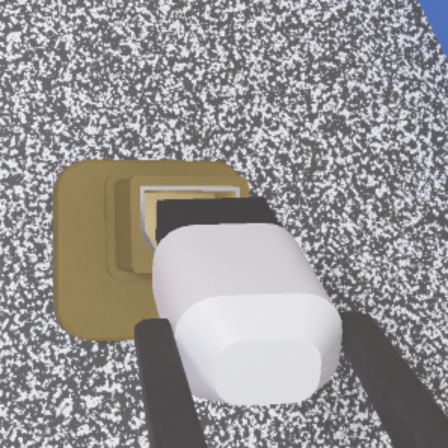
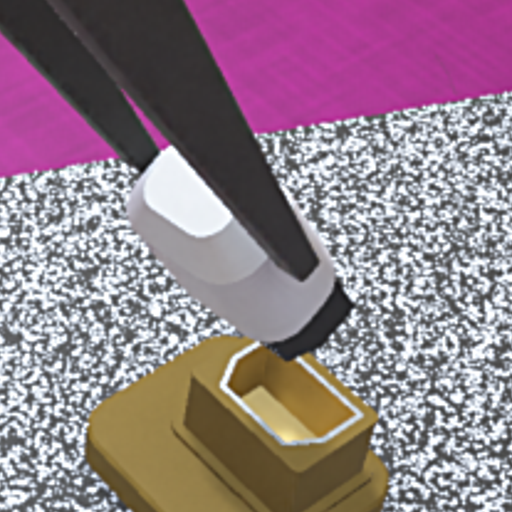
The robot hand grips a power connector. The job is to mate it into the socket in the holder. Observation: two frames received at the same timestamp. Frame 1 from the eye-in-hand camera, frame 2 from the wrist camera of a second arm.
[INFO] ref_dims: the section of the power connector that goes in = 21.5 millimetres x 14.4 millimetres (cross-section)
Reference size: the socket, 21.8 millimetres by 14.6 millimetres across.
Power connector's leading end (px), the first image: (208, 230)
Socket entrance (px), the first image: (191, 223)
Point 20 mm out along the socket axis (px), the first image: (223, 222)
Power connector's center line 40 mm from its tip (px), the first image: (263, 361)
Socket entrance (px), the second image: (284, 394)
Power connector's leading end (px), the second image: (281, 307)
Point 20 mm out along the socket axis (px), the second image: (302, 320)
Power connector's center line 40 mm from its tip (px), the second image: (200, 199)
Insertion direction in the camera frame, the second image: [-0.02, 0.71, 0.71]
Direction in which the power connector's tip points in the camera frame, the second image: [0.45, 0.46, 0.77]
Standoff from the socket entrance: 2.12 cm
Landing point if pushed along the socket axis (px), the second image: (263, 385)
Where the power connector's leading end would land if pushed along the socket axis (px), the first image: (176, 231)
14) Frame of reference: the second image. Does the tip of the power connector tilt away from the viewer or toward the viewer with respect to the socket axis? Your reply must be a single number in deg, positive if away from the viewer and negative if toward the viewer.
+22
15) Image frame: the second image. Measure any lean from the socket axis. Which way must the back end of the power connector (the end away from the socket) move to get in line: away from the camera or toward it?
Away from the camera
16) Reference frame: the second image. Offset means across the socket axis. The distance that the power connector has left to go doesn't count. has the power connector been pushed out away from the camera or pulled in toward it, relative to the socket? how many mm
pushed out away from the camera, 0.8 mm
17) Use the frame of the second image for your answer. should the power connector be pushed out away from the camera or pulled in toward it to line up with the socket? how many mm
pulled in toward the camera, 0.8 mm
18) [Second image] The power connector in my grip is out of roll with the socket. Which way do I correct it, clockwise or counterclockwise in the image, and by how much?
Clockwise, by 3°.
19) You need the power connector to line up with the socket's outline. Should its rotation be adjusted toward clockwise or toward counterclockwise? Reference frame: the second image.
It should be adjusted toward clockwise.
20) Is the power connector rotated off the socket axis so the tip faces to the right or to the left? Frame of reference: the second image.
Right
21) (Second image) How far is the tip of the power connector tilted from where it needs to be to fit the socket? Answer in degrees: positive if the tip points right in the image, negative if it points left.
+22°
